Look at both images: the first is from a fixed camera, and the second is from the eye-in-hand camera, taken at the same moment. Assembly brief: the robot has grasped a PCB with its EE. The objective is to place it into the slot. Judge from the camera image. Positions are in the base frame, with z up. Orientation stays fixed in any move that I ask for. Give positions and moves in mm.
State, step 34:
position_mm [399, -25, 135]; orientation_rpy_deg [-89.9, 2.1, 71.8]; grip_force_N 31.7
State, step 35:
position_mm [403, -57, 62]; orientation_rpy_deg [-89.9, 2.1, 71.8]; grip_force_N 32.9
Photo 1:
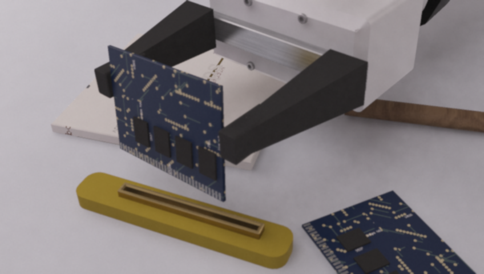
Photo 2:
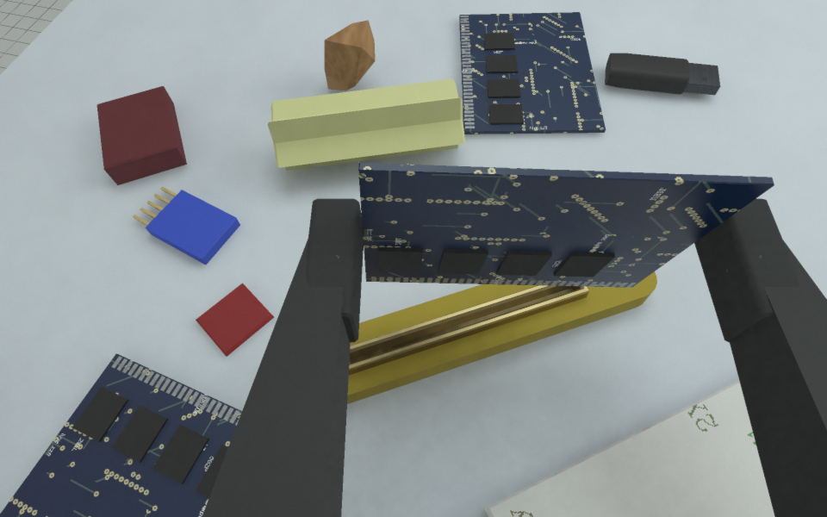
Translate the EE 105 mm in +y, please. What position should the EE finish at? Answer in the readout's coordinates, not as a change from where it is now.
[403, 48, 62]

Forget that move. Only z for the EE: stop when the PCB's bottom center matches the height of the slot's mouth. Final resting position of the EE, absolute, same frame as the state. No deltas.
[403, -57, 44]

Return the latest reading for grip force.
32.9 N
